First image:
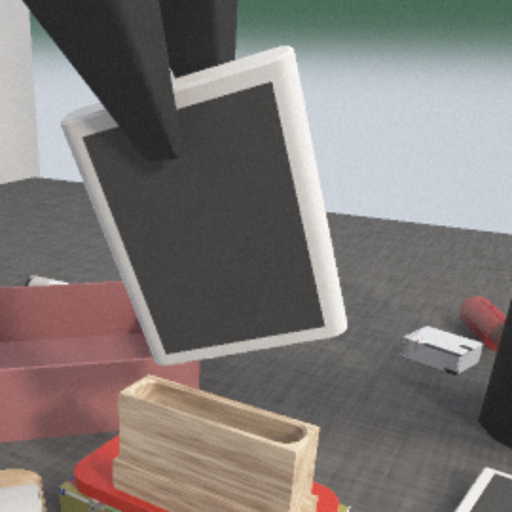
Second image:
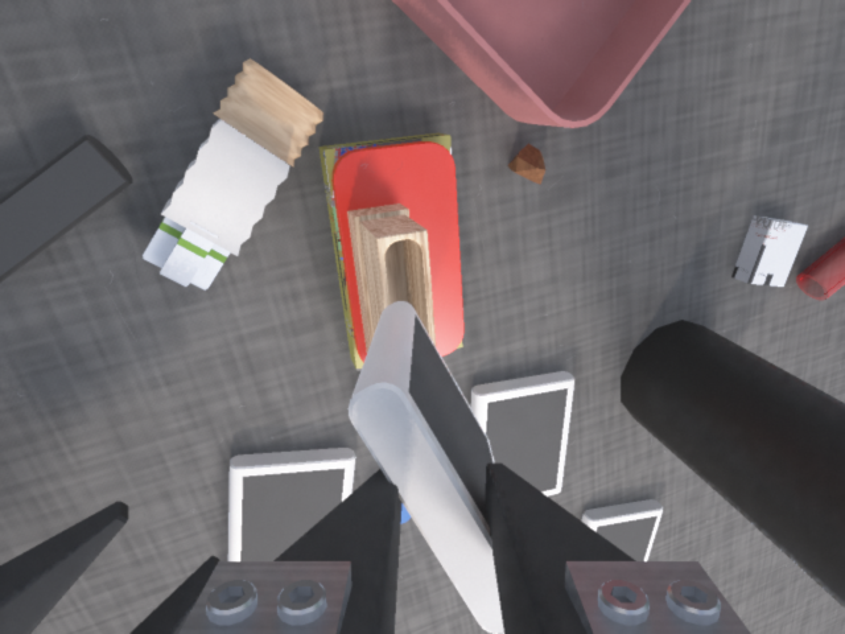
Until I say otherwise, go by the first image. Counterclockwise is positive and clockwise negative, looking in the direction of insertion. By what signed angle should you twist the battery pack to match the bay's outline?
-23°

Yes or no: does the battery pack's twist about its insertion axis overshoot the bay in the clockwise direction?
No

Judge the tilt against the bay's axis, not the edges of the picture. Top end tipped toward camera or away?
toward

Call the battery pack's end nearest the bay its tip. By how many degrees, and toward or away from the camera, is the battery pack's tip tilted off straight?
11 degrees, away from the camera.

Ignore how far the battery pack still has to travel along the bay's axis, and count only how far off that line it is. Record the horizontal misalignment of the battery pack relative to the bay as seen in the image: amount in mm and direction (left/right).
9.8 mm right

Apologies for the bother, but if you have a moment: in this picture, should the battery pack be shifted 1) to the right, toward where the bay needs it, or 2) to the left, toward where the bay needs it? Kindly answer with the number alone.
2

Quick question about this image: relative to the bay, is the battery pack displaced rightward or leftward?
It's displaced rightward.

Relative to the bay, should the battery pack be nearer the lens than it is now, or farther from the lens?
Farther

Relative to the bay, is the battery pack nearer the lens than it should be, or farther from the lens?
Nearer

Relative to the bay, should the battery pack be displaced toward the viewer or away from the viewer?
Away from the viewer

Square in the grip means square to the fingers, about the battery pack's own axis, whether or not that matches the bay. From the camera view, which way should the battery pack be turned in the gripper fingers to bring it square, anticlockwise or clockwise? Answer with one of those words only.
clockwise

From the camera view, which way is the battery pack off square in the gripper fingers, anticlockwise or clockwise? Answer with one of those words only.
anticlockwise

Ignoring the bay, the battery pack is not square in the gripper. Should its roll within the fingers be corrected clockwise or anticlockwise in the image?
Clockwise

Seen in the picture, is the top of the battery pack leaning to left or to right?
left

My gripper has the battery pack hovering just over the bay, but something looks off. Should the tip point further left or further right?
Further left.
